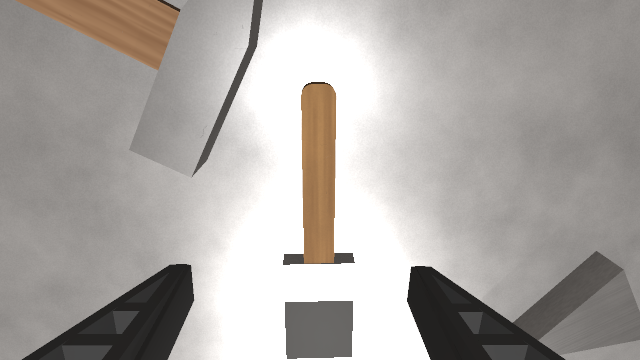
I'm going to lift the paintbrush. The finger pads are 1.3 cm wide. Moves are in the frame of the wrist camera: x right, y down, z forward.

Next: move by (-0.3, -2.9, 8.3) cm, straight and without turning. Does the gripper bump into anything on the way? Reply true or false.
false

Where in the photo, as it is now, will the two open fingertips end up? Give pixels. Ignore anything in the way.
(240, 184) and (366, 186)

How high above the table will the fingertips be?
2.1 cm

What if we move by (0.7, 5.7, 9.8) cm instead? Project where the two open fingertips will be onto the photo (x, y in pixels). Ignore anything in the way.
(264, 336) and (380, 336)

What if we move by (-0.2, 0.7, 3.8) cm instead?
(220, 274) and (382, 276)

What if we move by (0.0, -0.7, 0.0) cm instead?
(193, 259) and (408, 261)
